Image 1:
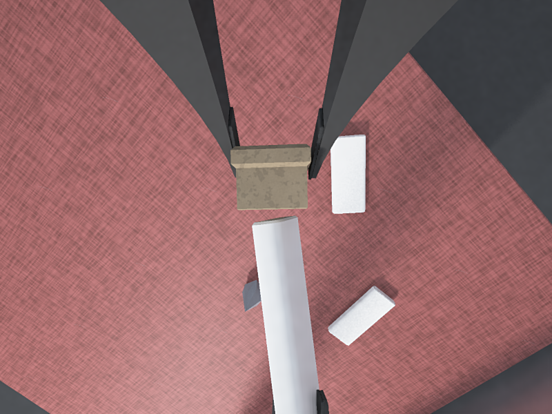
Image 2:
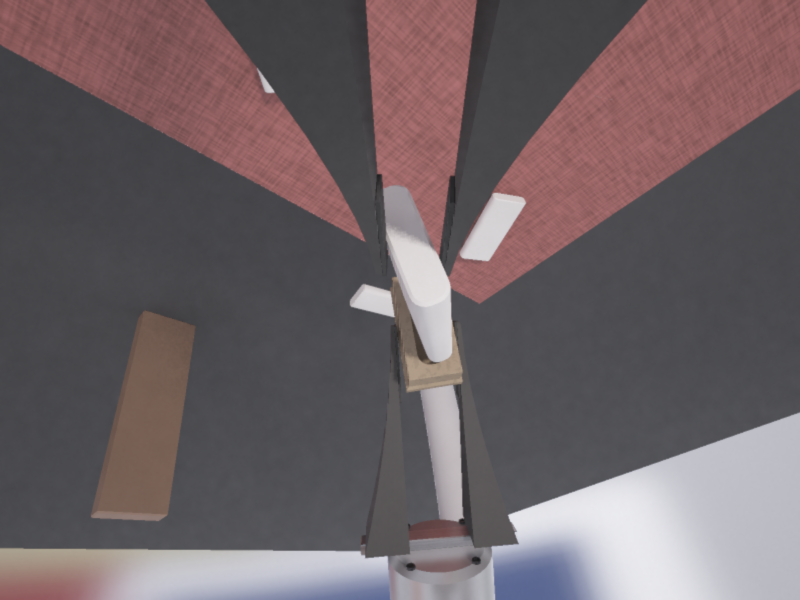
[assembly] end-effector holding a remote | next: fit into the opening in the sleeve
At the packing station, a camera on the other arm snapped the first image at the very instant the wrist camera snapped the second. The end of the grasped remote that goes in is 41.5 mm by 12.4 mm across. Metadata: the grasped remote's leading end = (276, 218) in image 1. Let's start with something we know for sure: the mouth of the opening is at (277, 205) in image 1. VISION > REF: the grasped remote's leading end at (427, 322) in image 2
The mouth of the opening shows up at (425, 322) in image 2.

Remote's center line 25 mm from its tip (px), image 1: (283, 273)
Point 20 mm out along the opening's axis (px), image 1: (278, 248)
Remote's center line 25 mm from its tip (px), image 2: (424, 308)
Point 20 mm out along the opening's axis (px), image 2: (427, 309)
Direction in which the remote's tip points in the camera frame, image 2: [0.11, 0.30, 0.95]
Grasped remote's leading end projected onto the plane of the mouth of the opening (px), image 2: (427, 325)
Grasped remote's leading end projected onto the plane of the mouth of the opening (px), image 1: (276, 205)

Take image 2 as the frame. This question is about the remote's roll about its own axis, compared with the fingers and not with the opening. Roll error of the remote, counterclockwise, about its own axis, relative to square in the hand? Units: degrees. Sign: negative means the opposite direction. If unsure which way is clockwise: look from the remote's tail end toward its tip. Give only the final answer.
+23

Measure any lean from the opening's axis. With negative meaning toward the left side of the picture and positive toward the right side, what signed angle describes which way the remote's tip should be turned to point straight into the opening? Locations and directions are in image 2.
-5°

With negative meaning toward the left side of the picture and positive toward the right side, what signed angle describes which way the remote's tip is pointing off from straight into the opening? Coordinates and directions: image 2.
+5°

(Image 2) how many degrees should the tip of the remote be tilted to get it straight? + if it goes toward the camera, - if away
+5°

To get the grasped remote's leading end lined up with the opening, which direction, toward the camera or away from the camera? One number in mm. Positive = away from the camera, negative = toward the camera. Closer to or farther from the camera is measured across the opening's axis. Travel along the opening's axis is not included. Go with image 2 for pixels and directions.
+2

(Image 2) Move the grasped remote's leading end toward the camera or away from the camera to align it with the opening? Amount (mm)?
2 mm away

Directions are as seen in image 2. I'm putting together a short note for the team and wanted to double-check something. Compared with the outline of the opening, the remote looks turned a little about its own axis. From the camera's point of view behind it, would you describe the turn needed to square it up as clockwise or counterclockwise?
Clockwise

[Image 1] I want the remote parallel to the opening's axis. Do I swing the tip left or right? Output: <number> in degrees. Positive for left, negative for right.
-6

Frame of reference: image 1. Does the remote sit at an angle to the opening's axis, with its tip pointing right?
No
